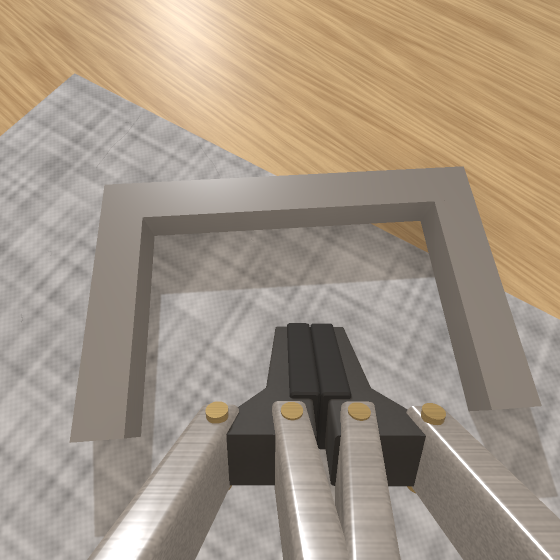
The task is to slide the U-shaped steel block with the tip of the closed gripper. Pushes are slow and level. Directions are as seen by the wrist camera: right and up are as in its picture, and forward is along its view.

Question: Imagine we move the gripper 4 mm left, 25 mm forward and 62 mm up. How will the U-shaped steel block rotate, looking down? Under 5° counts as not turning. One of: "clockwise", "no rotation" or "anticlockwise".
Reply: no rotation

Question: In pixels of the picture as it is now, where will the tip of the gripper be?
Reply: (293, 170)

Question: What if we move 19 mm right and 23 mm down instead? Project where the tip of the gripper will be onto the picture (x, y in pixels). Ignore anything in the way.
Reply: (368, 422)

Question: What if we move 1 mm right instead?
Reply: (311, 347)

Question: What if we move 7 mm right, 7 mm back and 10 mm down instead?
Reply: (333, 385)

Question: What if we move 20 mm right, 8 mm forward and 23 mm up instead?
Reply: (365, 273)

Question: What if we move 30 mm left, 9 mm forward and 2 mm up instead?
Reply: (216, 334)
